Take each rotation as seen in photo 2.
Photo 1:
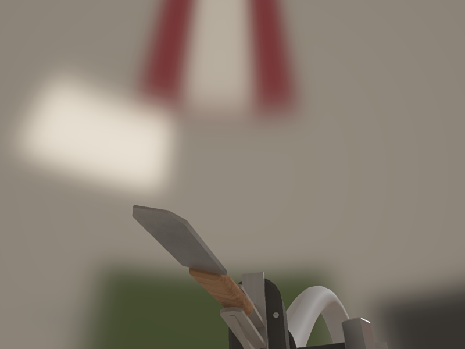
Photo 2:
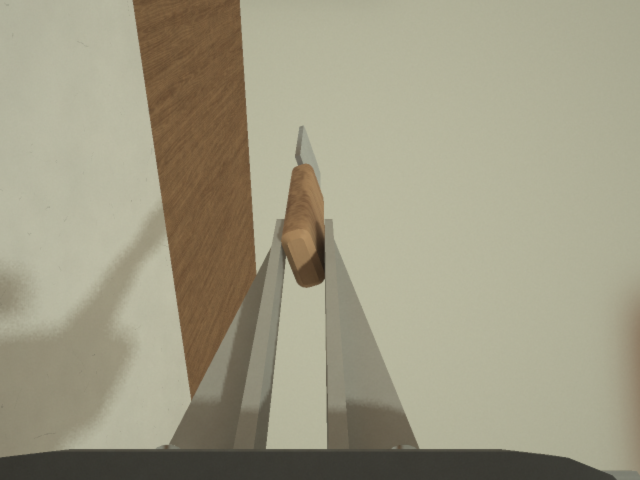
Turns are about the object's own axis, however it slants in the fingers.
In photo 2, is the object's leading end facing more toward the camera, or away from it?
away
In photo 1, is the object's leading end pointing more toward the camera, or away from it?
toward
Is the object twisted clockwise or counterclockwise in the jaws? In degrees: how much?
19° counterclockwise
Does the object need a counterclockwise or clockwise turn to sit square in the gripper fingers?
clockwise
